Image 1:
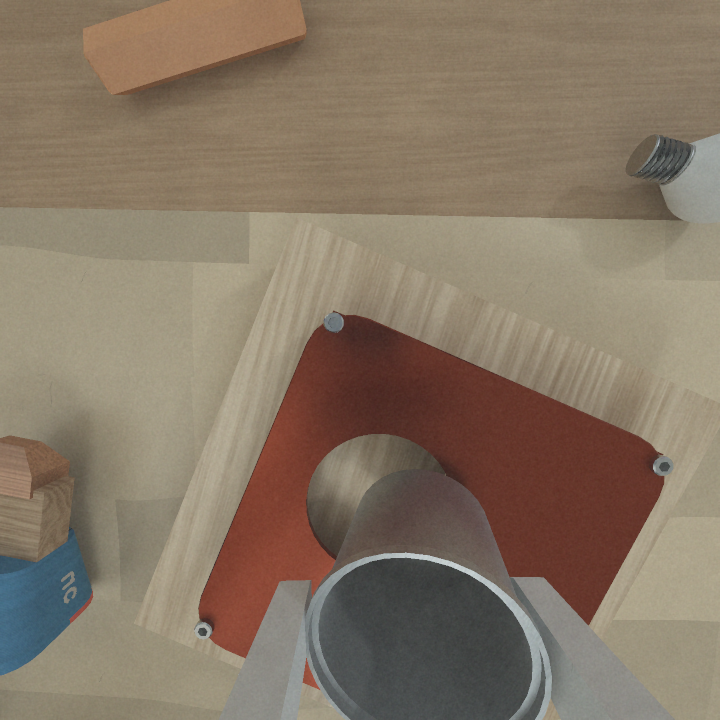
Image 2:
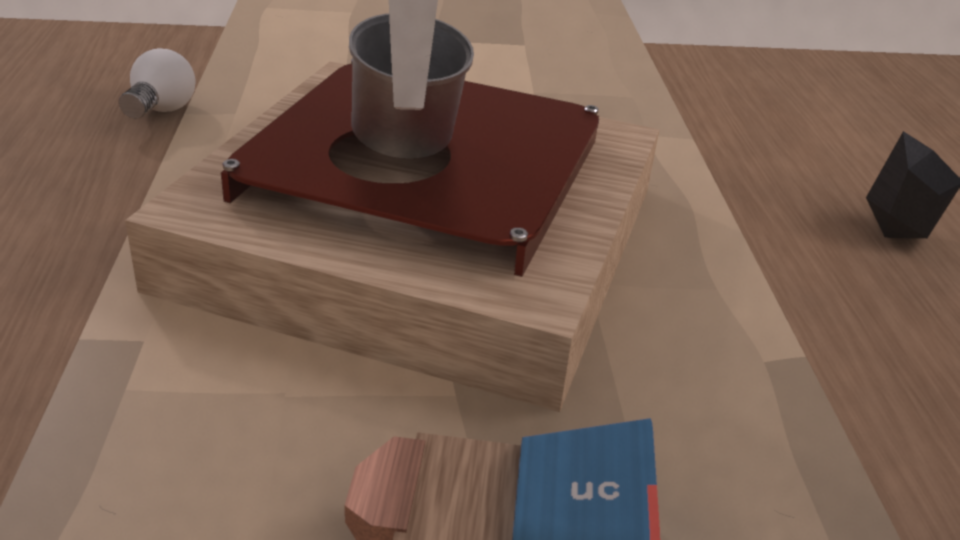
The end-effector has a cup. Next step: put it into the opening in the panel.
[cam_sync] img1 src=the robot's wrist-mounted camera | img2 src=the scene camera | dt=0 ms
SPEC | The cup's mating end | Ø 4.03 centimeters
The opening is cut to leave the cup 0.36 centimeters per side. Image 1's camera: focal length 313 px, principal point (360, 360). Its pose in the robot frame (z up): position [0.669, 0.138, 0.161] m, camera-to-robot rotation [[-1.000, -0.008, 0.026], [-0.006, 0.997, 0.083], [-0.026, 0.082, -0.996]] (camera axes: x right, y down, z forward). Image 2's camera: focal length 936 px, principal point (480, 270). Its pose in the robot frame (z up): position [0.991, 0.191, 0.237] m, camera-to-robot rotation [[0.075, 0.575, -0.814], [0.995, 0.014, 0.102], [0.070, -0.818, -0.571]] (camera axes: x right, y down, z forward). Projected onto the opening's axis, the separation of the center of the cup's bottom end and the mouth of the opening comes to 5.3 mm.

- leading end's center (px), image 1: (420, 530)
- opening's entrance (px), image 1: (379, 505)
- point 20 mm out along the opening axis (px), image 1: (382, 548)
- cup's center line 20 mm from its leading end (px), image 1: (419, 586)
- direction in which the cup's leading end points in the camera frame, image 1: [0.20, -0.15, 0.97]
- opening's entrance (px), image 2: (390, 152)
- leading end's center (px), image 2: (402, 126)
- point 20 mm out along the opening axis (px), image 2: (391, 105)
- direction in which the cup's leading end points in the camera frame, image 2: [-0.15, 0.70, 0.69]
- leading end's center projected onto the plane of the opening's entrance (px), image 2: (402, 138)
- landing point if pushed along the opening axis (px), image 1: (417, 520)

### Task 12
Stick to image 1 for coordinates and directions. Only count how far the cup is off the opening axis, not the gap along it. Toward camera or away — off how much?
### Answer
6.8 mm away from the camera.

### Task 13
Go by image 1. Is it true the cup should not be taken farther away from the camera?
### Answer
Yes

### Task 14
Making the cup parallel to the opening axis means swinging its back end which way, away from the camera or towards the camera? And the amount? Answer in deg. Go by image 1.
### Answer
2° towards

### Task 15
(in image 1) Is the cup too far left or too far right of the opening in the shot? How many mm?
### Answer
Right, 11.3 mm

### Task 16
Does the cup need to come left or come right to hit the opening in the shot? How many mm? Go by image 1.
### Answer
Left, 11.3 mm

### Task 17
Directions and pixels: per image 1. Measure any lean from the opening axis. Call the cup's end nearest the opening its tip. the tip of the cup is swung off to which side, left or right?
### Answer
right

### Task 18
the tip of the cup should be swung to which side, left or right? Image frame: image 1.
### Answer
left
